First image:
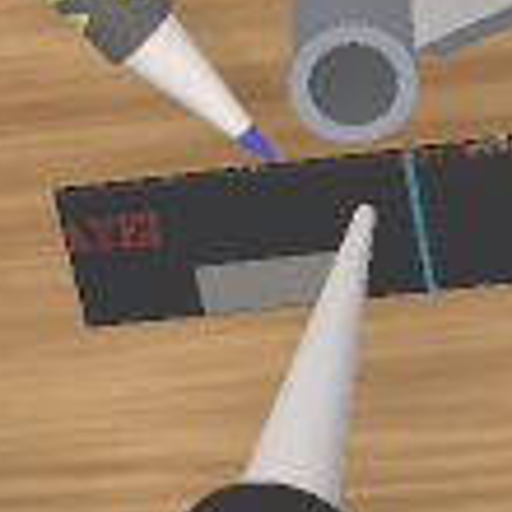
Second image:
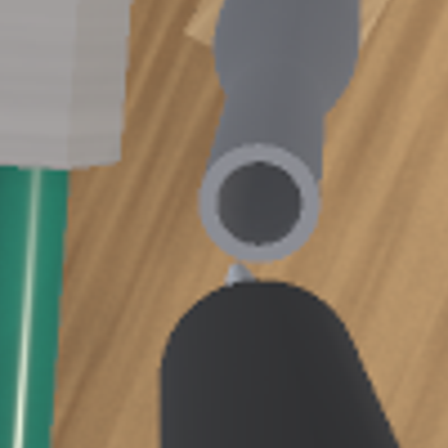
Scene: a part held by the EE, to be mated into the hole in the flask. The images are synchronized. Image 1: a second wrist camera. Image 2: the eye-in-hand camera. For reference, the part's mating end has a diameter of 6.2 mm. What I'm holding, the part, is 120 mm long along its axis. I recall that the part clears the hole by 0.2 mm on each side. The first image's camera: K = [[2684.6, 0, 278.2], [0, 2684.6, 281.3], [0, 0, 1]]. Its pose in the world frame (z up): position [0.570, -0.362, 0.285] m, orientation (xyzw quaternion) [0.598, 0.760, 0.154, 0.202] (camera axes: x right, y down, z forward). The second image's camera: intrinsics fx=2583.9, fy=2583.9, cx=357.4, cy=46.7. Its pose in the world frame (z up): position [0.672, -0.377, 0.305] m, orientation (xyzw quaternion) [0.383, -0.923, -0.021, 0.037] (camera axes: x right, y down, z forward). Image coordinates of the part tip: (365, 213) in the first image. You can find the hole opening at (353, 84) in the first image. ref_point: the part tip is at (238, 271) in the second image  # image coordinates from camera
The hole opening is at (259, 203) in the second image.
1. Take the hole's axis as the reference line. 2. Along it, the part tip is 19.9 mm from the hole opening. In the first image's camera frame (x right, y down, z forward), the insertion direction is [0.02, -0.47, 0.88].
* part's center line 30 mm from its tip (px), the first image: (301, 451)
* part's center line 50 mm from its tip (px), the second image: (265, 408)
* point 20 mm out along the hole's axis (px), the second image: (248, 267)
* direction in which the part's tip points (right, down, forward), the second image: [-0.07, -0.05, 1.00]
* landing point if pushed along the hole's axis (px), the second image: (249, 207)
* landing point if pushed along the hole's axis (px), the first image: (361, 90)
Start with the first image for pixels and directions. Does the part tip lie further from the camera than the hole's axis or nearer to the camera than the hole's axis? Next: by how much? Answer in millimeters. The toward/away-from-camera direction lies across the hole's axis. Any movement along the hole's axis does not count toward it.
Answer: further, 0.5 mm
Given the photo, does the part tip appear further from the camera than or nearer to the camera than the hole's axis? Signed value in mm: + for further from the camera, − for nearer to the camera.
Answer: 0.5
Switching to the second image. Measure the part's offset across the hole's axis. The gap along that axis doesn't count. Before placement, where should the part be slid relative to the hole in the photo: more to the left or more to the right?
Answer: It should be slid more to the right.
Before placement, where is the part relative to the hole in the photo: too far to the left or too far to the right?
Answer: It's too far to the left.
